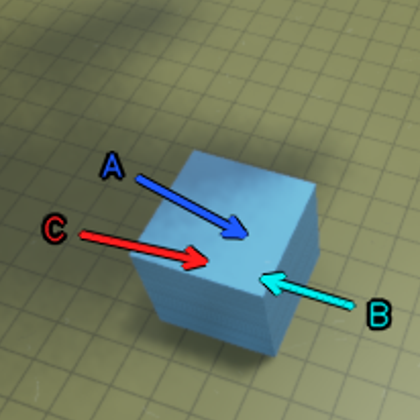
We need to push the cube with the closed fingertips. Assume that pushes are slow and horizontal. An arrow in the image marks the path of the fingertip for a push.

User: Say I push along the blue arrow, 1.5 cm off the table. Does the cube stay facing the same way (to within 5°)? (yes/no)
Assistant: no

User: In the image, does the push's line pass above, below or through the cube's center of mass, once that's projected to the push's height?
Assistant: Above it

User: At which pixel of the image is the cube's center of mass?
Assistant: [234, 254]

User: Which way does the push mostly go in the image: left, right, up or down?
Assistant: right
